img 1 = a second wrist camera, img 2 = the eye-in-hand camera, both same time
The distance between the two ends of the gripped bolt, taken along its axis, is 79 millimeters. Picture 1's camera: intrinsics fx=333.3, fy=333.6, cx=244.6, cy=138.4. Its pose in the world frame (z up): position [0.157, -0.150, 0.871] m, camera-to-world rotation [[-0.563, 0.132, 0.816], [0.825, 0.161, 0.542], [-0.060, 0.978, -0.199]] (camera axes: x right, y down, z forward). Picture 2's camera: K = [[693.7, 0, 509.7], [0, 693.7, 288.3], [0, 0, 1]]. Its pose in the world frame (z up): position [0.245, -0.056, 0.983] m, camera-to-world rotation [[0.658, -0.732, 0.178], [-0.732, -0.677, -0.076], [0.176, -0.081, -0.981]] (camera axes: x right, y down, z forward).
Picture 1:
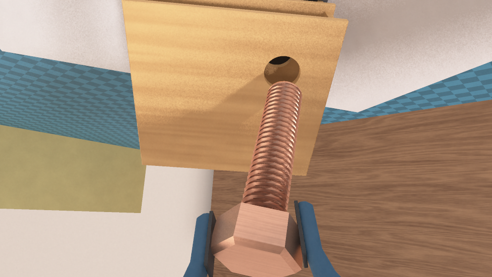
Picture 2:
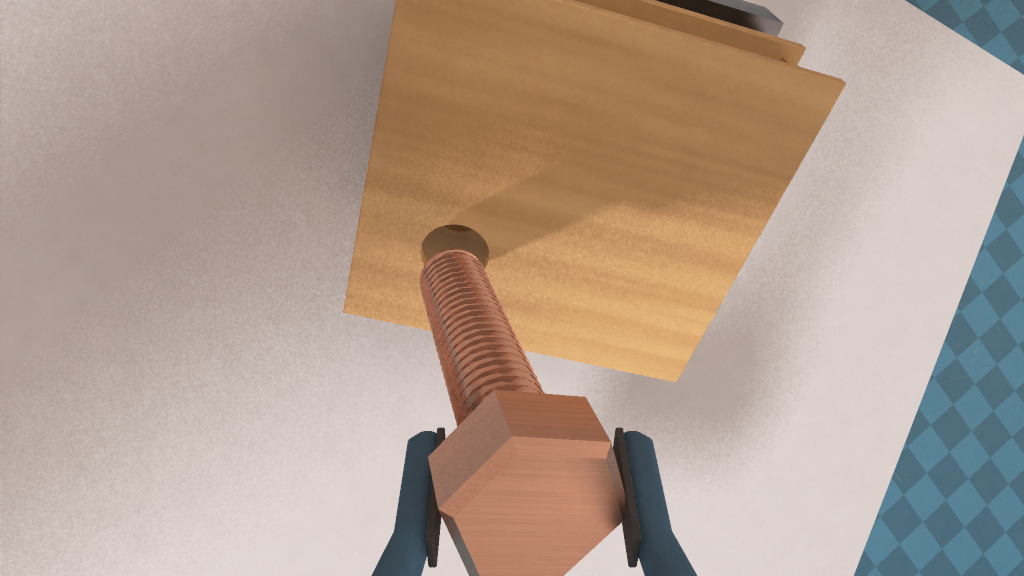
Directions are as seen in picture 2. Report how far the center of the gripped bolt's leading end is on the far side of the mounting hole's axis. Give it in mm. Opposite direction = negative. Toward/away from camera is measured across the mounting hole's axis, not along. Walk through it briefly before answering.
Picture 2: tip at (452, 278), mounting hole at (455, 254)
Picture 1: tip at (284, 94), mounting hole at (282, 73)
Let g be the gap along the axis, d the offset away from picture 2's camera, and s the offset to the right in picture 2
s ≈ 0.0 mm
In picture 2 it looks 5.7 mm out along the axis: 0.55 g + 0.84 d = 5.7
In picture 1 it looks 9.4 mm out along the axis: 0.45 g - 0.87 d - 0.19 s = 9.4
Solving: g = 15.0 mm, d = -3.0 mm
Answer: -3.0
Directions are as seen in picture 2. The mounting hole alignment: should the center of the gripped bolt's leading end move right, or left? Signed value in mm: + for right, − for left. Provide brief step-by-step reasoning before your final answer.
Tip at (452, 278), mounting hole at (455, 254)
Gap along the axis ≈ 15.0 mm
Pushed straight in, it lands at (456, 244)
Its miss has a component of 0.2 px right
Scale that way ≈ 3.93 px/mm
Offset = 0.2 / 3.93 = 0.1 mm
Answer: -0.1
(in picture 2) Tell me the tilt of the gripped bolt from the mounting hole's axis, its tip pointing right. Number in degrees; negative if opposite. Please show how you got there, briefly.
Tip at (452, 278)
50 mm back along its center line: (497, 400)
If it were straight, that would be at (433, 439)
The difference has a component of 58.1 px right
At about 5.69 px/mm, that's 58.1 / 5.69 = 10.2 mm
Its back end leans asin(10.2 / 50) = 12° that way, so its tip points left
Answer: -12
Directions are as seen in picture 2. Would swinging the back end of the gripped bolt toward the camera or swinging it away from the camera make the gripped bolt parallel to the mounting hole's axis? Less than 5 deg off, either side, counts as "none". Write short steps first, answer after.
Tip at (452, 278)
50 mm back along its center line: (497, 400)
If it were straight, that would be at (433, 439)
The difference has a component of 37.5 px toward the camera
At about 3.98 px/mm, that's 37.5 / 3.98 = 9.4 mm
Its back end leans asin(9.4 / 50) = 11° that way, so its tip points away from the camera
Answer: Away
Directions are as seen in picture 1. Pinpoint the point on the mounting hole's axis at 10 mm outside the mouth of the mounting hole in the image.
(284, 82)
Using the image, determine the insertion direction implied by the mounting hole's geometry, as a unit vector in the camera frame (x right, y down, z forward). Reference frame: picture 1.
[0.00, -0.60, 0.80]
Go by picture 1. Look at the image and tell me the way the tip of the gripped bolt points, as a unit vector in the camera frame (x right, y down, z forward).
[0.20, -0.73, 0.65]
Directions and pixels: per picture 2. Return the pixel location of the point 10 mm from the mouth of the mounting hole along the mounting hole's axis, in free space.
(452, 276)
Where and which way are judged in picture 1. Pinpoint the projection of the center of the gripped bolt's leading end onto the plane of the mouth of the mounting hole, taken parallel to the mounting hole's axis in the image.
(281, 78)
